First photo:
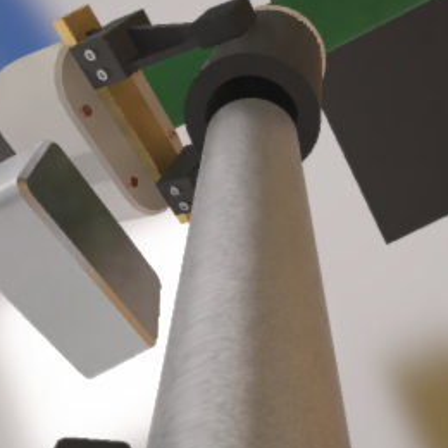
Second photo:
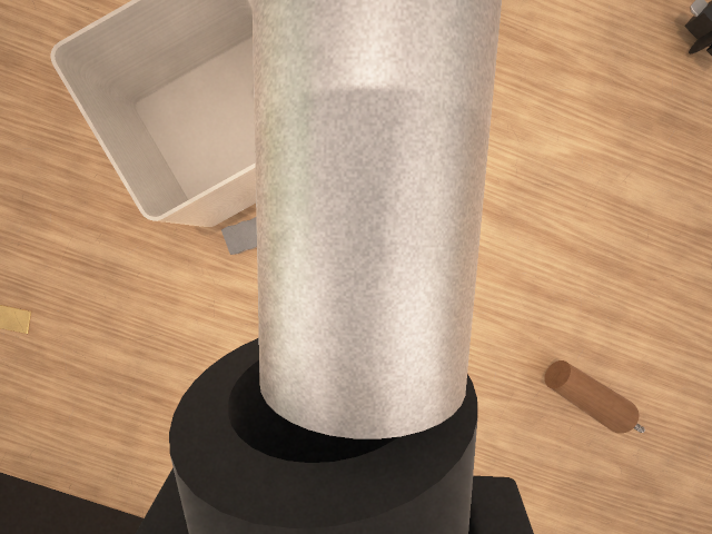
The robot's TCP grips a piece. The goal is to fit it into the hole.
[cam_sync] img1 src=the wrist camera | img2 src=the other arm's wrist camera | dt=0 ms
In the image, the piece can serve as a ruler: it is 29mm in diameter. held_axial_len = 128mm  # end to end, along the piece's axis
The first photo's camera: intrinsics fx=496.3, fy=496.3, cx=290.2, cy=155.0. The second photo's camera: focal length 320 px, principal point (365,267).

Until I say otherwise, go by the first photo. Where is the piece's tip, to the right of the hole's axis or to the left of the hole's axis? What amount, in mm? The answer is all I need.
1.9 mm right
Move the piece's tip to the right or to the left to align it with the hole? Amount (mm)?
1.9 mm left
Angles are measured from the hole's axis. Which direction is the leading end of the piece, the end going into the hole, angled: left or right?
left
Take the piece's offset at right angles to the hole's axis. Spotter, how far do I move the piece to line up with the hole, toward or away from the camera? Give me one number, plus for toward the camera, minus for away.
+5.4 mm
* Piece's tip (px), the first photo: (251,140)
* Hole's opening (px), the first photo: (252,120)
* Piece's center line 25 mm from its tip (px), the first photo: (251,182)
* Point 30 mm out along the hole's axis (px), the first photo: (237,166)
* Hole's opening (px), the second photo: (330,381)
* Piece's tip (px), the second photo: (363,371)
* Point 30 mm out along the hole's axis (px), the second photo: (317,183)
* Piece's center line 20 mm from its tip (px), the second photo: (368,235)
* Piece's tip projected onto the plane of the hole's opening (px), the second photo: (363,389)
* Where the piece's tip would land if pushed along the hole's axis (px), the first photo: (253,136)
